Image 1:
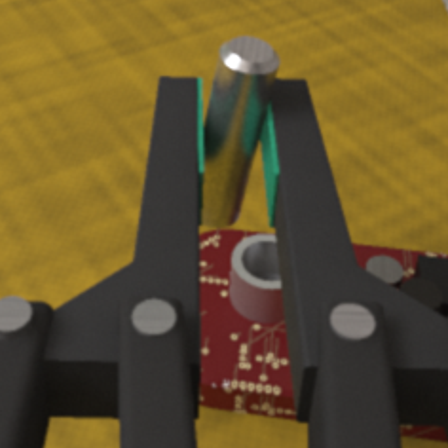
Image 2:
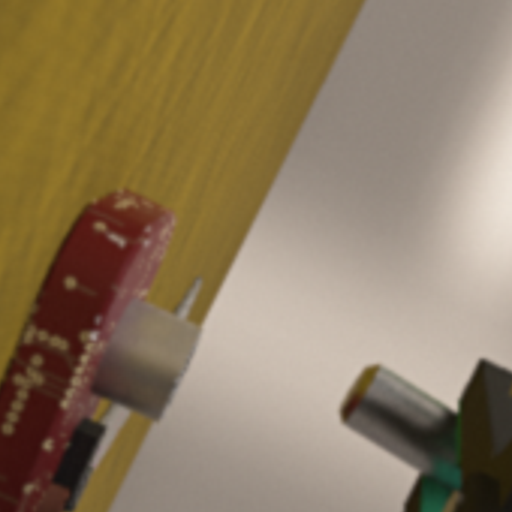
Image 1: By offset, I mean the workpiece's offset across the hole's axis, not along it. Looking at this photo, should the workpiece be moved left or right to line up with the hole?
It should be moved right.

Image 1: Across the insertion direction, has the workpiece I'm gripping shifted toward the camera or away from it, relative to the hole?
It has shifted toward the camera.

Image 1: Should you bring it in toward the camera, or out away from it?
Out away from it

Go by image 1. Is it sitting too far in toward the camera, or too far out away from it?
Too far in toward the camera

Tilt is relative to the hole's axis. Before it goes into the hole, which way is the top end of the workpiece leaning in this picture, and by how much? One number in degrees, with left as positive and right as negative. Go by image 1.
-8°

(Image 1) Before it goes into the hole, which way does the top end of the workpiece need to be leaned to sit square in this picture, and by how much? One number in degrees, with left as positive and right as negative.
8°

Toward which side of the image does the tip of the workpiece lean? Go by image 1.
Left
